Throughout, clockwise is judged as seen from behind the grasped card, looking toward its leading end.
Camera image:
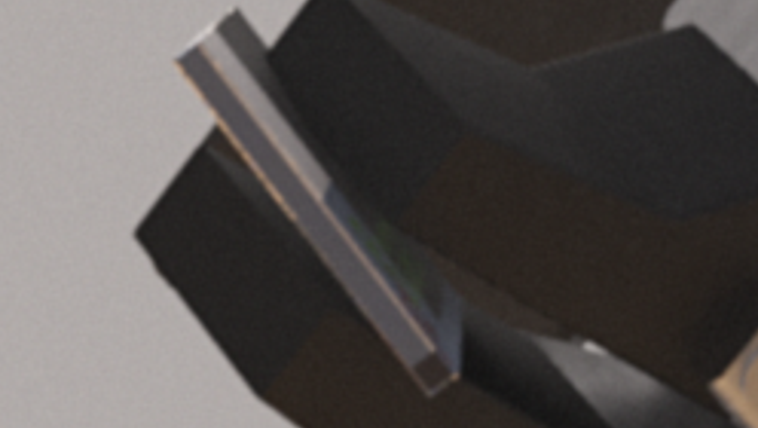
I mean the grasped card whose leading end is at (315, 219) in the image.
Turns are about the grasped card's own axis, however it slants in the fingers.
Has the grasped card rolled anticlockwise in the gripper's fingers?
Yes
